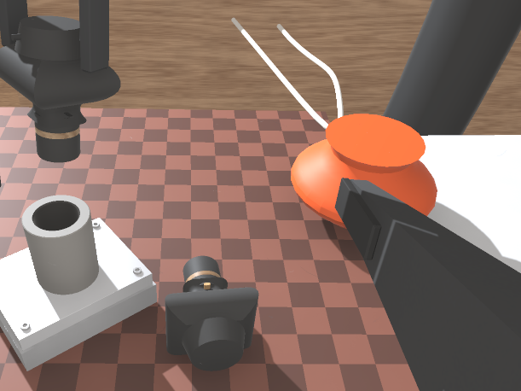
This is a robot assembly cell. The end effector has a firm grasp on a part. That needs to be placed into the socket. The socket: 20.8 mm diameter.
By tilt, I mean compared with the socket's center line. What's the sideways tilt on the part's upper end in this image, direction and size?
Right, 7°
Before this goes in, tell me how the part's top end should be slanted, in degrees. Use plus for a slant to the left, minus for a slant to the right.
+7°
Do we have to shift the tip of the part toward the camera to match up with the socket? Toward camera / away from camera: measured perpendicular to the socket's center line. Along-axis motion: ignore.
yes
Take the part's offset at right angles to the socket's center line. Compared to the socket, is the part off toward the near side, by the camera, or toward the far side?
Toward the far side, 13.5 mm.
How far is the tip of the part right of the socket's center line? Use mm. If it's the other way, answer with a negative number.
6.6
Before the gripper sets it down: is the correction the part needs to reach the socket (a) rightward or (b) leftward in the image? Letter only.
b
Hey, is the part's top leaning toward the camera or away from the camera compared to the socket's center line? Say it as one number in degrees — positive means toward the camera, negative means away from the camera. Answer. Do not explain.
-7
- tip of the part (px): (58, 153)
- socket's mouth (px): (56, 215)
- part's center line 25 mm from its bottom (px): (56, 100)
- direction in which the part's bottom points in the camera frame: [-0.10, 0.82, 0.56]
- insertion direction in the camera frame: [-0.02, 0.73, 0.69]
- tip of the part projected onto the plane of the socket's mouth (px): (66, 195)
